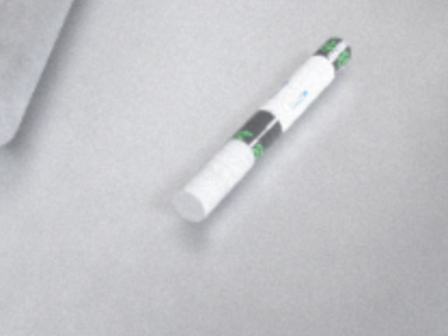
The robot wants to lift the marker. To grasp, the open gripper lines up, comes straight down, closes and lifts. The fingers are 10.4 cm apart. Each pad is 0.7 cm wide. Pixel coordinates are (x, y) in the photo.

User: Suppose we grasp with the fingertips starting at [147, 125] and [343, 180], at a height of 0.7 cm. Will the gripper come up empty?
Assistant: No.
